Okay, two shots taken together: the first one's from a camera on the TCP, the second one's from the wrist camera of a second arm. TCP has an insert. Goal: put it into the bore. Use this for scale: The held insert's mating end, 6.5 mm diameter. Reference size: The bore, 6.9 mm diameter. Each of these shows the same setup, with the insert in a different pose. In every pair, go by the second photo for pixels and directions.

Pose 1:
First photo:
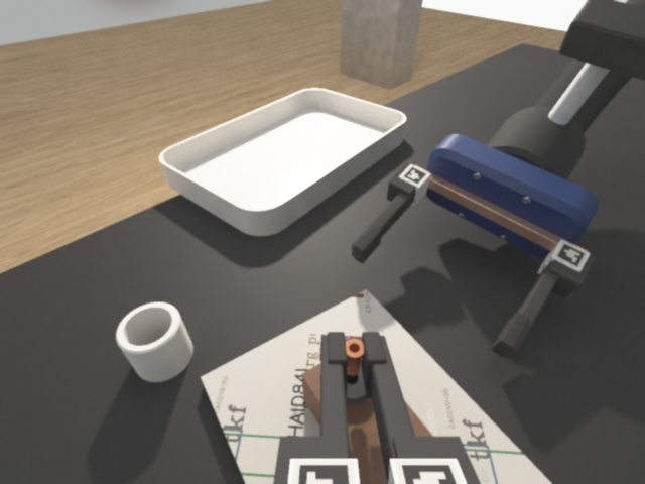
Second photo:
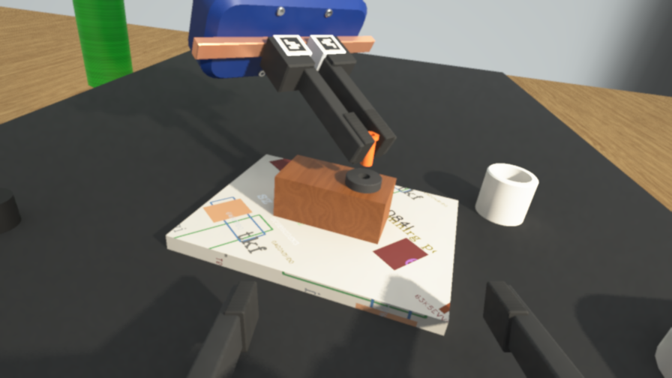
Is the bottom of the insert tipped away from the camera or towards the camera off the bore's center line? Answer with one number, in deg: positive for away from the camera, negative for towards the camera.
0
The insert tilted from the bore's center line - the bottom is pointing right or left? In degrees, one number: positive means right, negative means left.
0
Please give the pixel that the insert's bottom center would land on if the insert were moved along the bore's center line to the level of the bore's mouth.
(364, 176)

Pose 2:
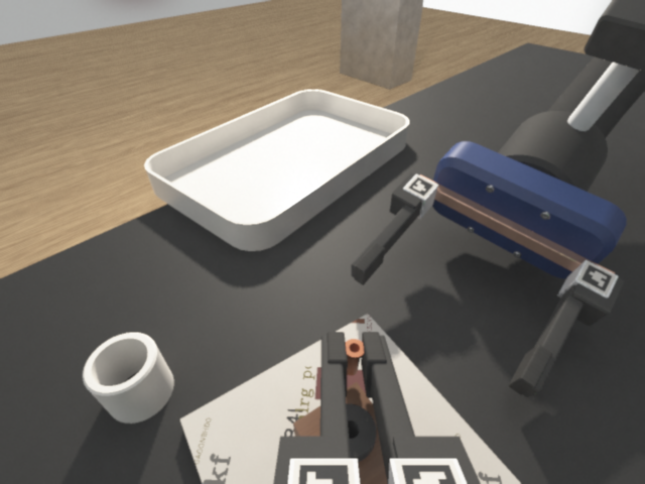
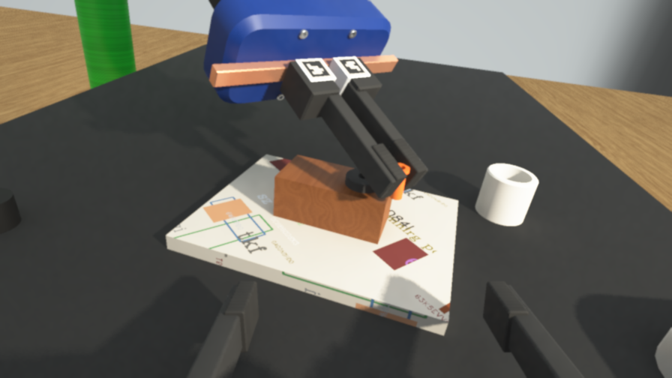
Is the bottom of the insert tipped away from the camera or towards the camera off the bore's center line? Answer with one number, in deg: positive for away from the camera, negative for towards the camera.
2
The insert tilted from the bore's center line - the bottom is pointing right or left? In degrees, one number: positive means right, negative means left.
1
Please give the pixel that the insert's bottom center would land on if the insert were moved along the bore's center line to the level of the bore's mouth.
(395, 197)

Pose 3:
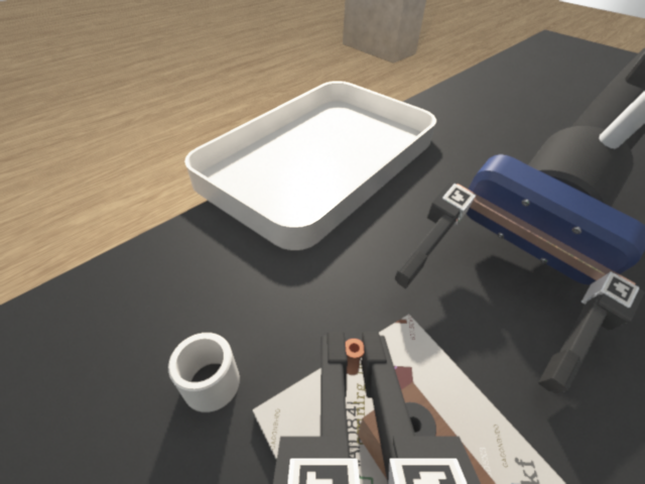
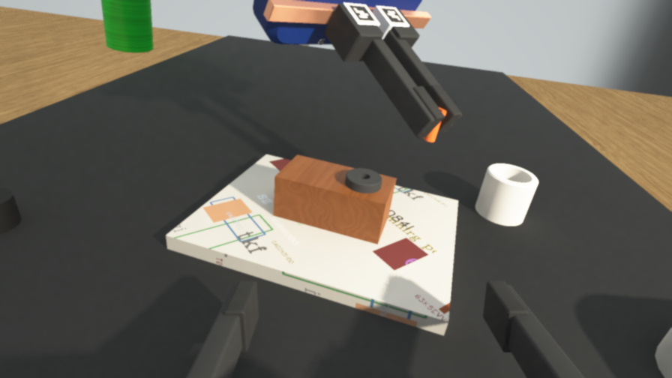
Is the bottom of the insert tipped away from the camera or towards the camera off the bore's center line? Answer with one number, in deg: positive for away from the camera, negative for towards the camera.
2
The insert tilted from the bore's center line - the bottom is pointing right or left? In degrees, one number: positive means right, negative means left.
-4
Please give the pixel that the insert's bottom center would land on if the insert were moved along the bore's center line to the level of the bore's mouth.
(420, 176)

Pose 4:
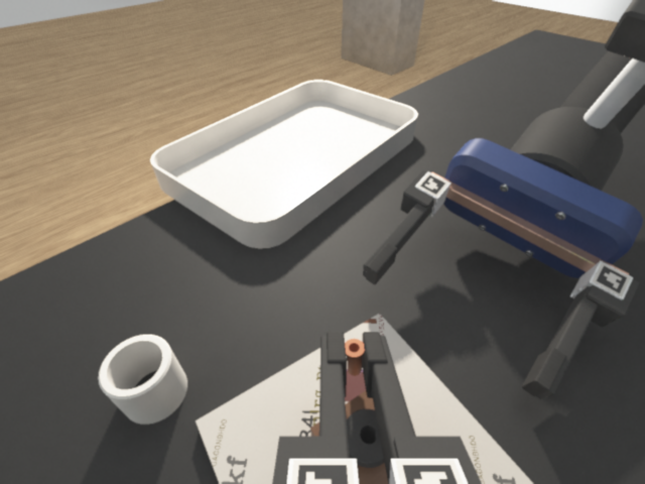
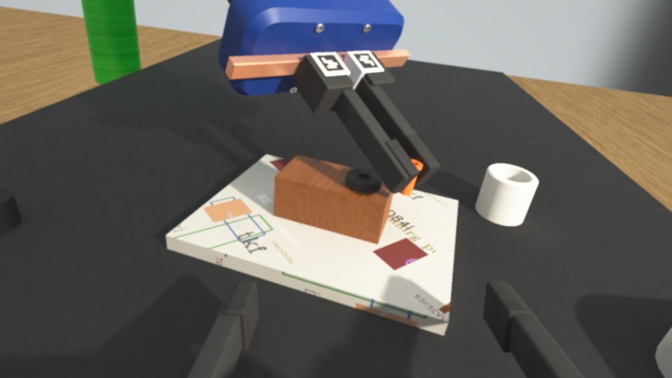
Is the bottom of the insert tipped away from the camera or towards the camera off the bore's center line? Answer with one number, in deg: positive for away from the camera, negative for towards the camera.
-1
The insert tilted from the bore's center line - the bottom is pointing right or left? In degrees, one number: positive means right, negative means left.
-5
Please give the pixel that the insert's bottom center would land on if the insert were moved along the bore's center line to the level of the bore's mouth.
(404, 195)
